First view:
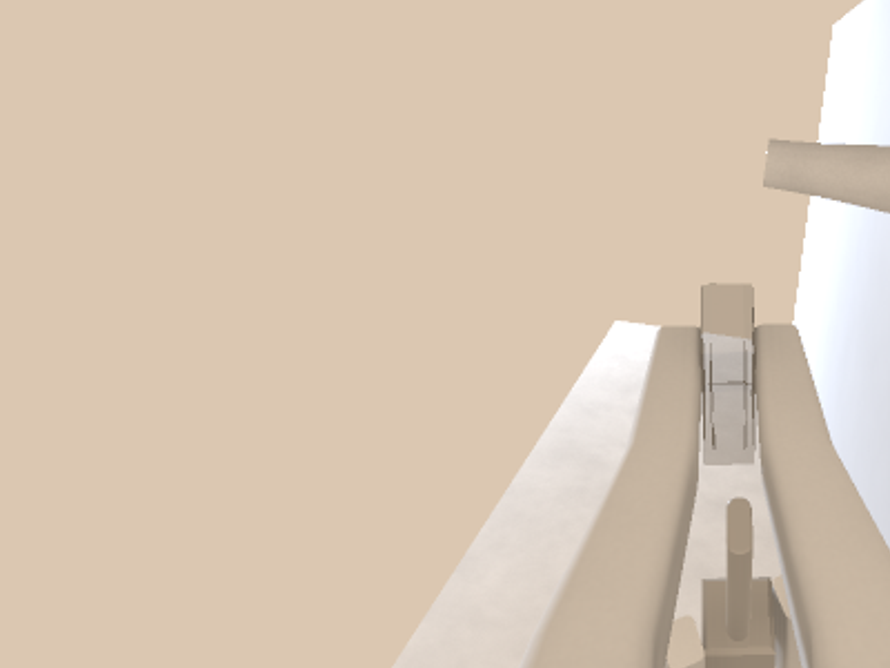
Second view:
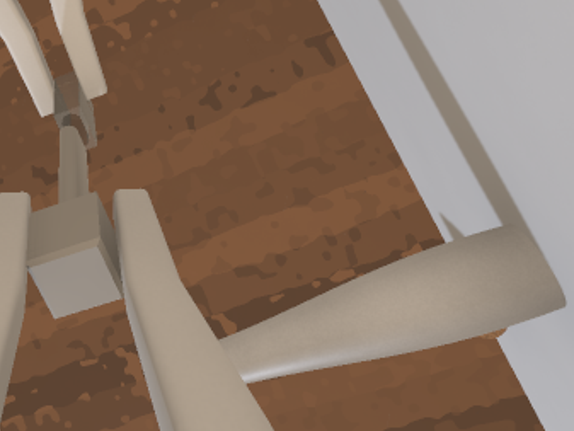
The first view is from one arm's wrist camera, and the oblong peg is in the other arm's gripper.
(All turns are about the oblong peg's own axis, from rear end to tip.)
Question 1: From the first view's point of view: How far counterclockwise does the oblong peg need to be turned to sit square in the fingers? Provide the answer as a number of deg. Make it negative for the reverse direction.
20
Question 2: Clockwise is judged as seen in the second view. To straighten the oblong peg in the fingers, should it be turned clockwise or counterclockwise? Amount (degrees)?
20° clockwise
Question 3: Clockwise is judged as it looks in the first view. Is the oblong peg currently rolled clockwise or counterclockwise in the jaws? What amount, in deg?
20° clockwise
